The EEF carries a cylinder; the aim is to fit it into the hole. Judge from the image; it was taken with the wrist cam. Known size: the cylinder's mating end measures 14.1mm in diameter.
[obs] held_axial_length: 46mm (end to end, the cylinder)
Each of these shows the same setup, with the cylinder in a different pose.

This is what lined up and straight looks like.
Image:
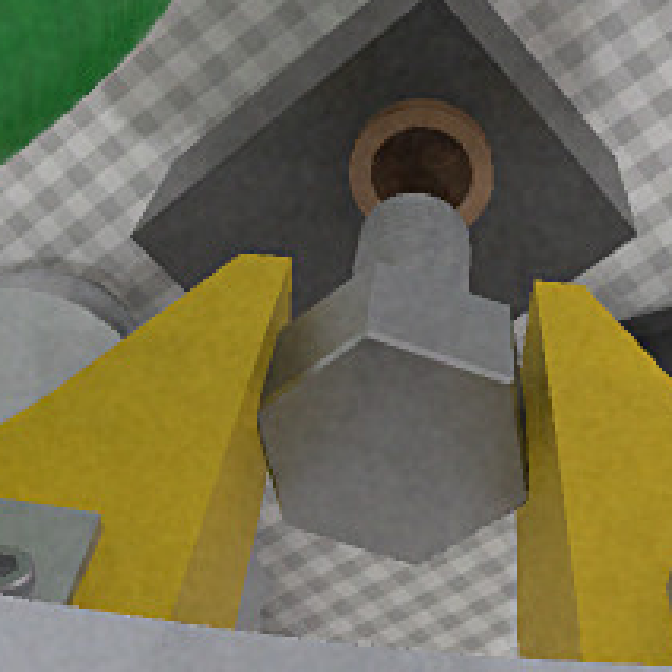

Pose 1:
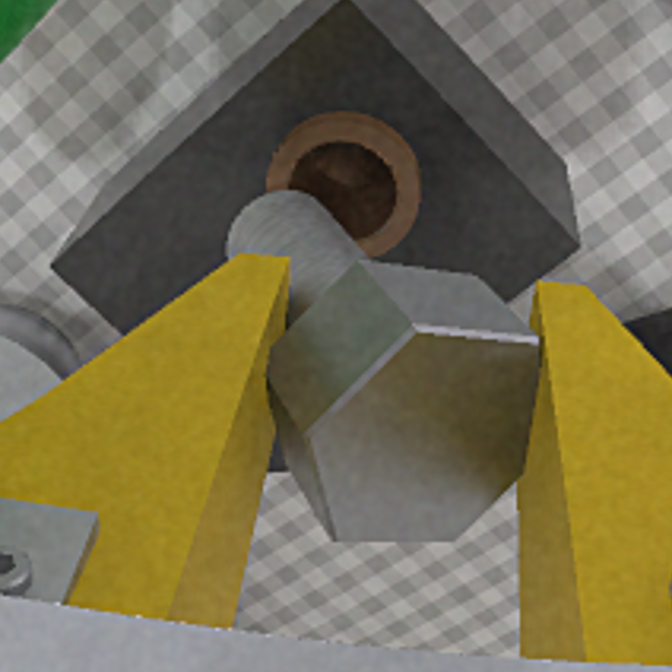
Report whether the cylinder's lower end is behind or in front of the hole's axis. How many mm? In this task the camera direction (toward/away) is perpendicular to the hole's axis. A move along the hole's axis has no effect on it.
Behind, 2.9 mm
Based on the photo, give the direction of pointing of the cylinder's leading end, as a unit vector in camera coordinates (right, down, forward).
[-0.40, -0.39, 0.83]

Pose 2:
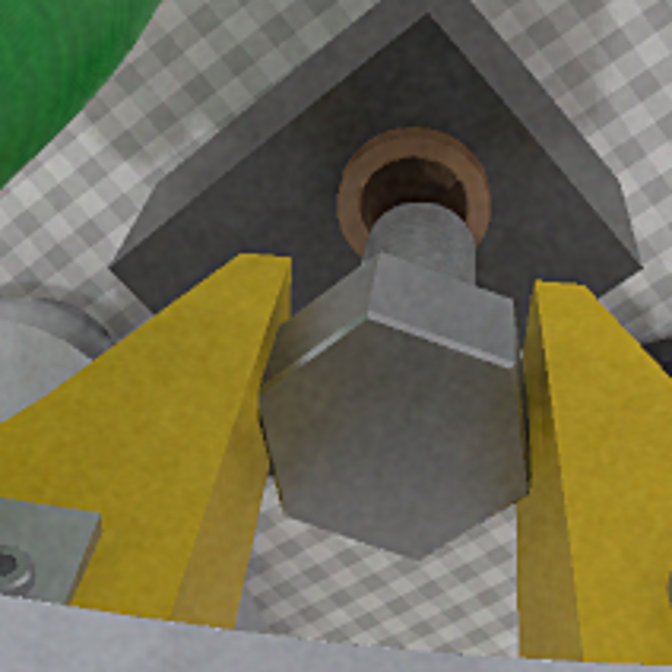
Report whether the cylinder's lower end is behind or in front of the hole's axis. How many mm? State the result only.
Behind, 1.0 mm
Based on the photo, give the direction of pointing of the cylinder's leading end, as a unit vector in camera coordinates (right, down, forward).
[0.08, -0.35, 0.93]

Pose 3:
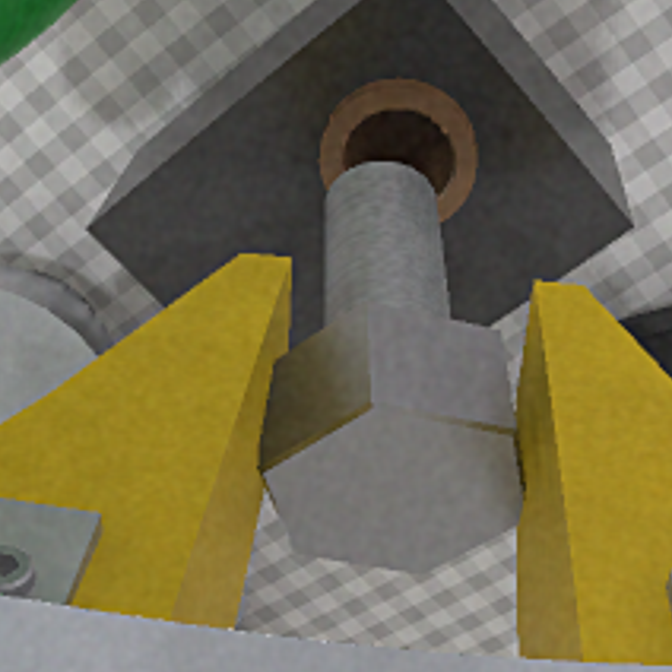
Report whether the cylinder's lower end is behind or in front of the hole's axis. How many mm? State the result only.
Behind, 2.0 mm
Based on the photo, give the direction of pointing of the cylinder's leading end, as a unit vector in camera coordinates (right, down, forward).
[-0.04, -0.61, 0.79]

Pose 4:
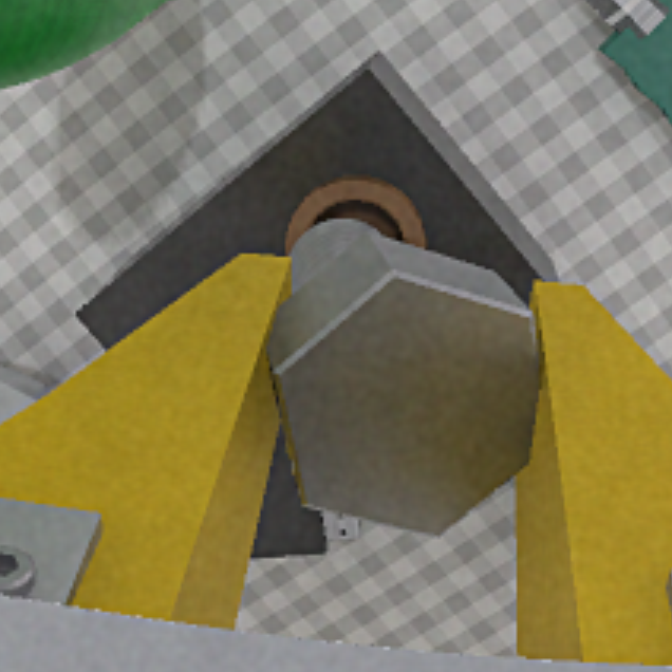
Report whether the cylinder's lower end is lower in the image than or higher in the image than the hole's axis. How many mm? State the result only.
Higher, 3.3 mm
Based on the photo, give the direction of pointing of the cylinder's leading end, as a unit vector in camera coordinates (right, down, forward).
[-0.19, -0.22, 0.96]

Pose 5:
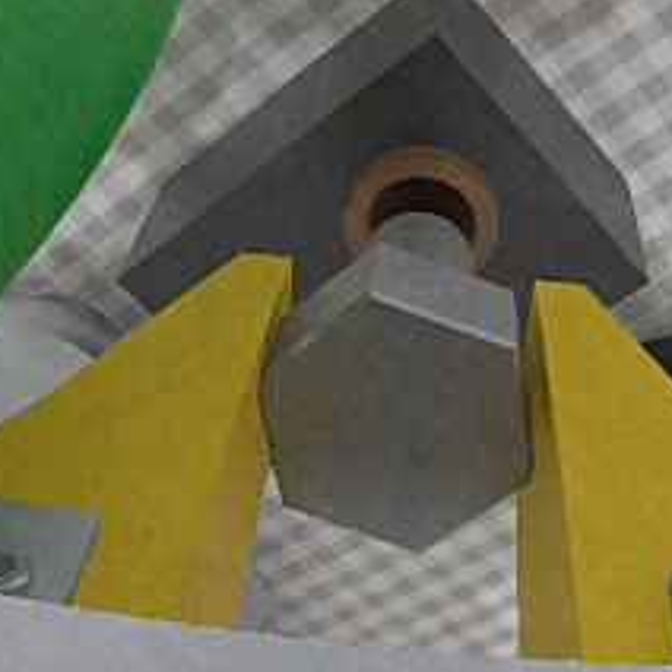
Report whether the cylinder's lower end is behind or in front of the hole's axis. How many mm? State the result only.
0.0 mm
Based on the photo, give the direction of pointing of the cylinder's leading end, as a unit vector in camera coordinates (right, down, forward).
[0.07, -0.28, 0.96]

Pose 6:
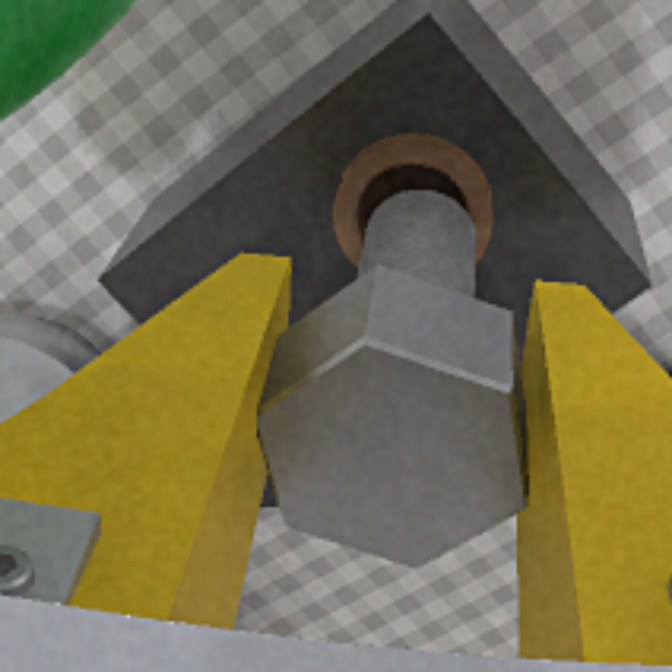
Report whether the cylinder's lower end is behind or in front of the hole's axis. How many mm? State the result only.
Behind, 0.8 mm
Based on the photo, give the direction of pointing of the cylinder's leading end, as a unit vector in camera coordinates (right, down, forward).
[0.09, -0.43, 0.90]

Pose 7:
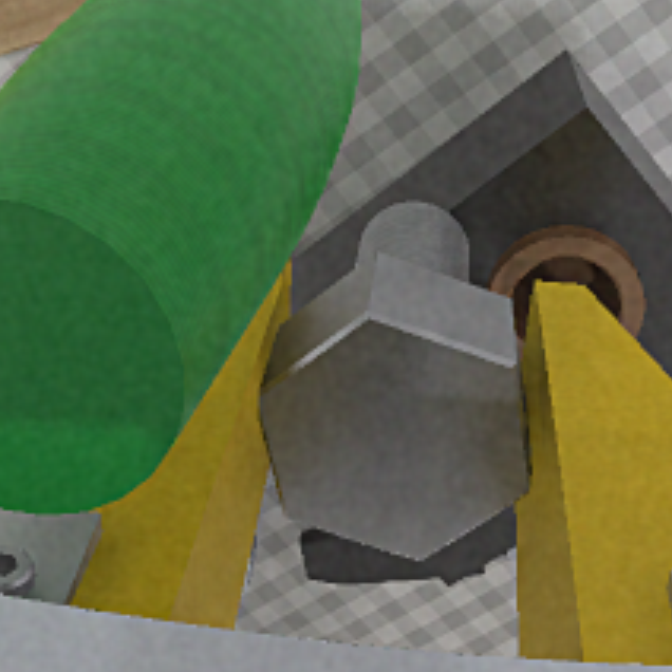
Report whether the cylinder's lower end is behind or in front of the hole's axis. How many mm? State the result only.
In front, 9.3 mm
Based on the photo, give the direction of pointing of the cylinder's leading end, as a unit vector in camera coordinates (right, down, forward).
[0.06, -0.35, 0.94]
